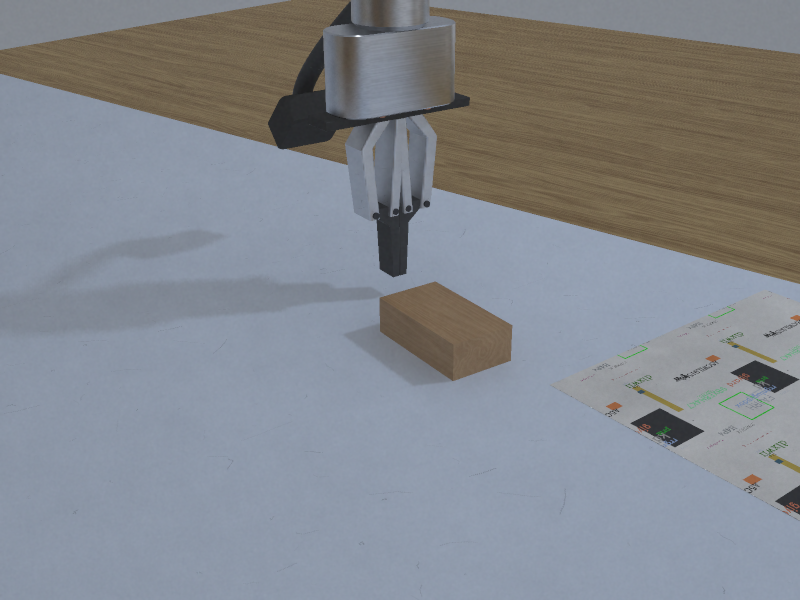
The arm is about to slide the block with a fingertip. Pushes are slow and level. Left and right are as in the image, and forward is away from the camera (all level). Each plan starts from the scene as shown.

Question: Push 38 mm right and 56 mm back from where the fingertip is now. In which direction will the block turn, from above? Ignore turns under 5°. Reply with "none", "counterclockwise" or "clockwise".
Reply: clockwise

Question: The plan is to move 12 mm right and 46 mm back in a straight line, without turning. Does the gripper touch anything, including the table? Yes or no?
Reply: Yes

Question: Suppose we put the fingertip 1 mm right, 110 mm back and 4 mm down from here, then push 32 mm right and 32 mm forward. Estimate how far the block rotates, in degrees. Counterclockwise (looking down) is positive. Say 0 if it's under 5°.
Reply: 0
